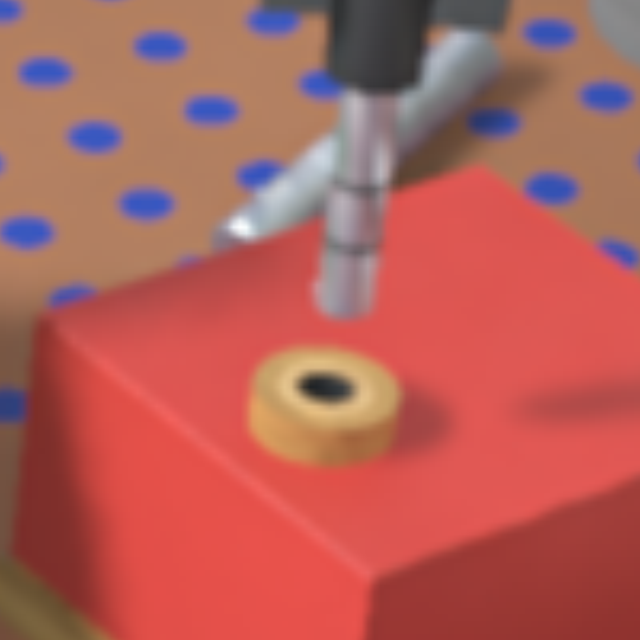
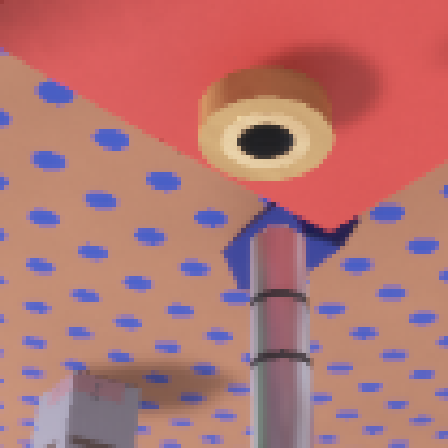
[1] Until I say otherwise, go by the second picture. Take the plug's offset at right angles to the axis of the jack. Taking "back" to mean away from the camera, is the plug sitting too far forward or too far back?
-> too far back

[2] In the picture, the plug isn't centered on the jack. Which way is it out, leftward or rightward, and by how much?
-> Rightward, 1.0 mm
